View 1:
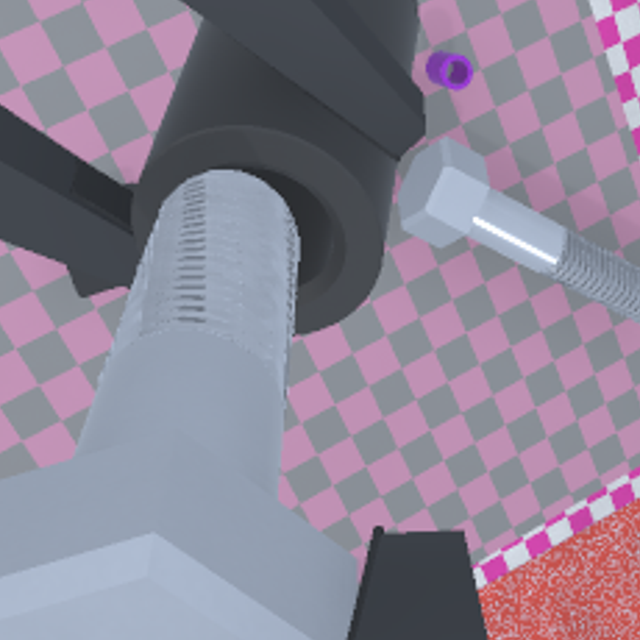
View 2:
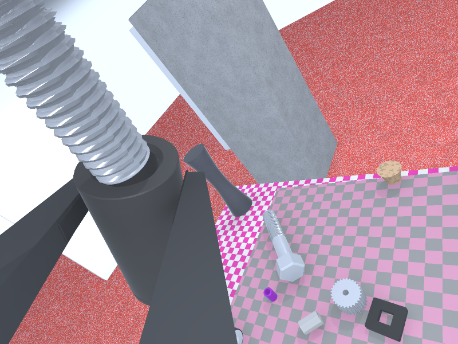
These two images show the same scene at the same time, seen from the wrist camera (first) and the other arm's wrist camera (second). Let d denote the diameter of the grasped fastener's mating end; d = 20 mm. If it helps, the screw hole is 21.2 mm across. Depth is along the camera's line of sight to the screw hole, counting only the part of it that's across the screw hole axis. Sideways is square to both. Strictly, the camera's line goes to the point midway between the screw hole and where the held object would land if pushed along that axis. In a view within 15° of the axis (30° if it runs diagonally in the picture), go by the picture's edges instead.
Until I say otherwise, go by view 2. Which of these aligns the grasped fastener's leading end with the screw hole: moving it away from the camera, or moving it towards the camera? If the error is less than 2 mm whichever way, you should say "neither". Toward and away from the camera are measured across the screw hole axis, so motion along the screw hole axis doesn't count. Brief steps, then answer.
View 2: tip at (124, 163), screw hole at (127, 162)
View 1: tip at (229, 236), screw hole at (258, 239)
Let g be the gap along the axis, d the offset away from view 2's camera, and s the offset to the right in view 2
s ≈ -1.0 mm
In view 2 it looks -0.1 mm out along the axis: 0.82 g + 0.58 d = -0.1
In view 1 it looks -4.0 mm across the axis (right is positive): 1.0 d + 0.01 s = -4.0
Solving: g = 2.7 mm, d = -4.0 mm
So: Away

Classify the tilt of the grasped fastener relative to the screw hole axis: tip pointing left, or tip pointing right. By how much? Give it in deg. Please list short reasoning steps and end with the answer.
Tip at (124, 163)
30 mm back along its center line: (60, 85)
If it were straight, that would be at (93, 75)
The difference has a component of 35.0 px left
At about 4.1 px/mm, that's 35.0 / 4.1 = 8.5 mm
Its tail end leans asin(8.5 / 30) = 16° that way, so its tip points right
So: Right, 16°

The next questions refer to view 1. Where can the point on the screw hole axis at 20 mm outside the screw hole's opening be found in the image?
(235, 323)

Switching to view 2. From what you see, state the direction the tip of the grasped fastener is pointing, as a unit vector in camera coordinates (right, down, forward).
[0.29, 0.65, 0.70]

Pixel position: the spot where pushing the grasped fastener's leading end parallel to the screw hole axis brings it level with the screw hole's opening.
(126, 169)

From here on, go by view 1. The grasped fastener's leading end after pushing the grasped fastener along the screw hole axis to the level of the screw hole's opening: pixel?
(232, 225)

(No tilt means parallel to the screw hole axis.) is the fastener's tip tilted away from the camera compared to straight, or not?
yes

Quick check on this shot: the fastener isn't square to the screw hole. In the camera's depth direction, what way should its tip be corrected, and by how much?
Toward the camera, 17°
